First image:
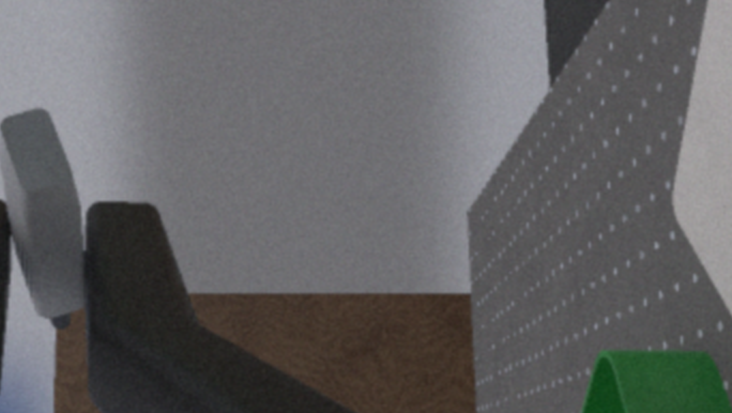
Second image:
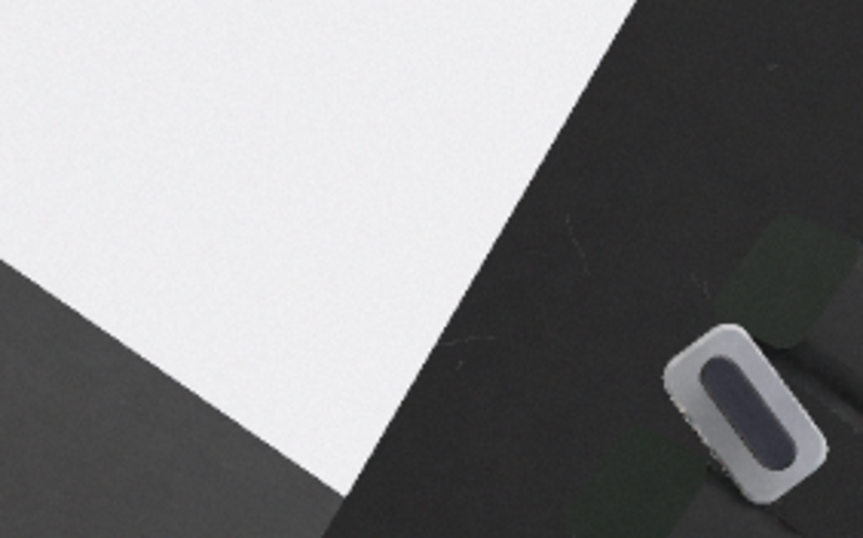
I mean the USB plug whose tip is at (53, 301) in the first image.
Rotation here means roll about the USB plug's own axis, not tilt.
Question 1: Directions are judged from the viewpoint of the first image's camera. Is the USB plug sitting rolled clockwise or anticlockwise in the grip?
anticlockwise
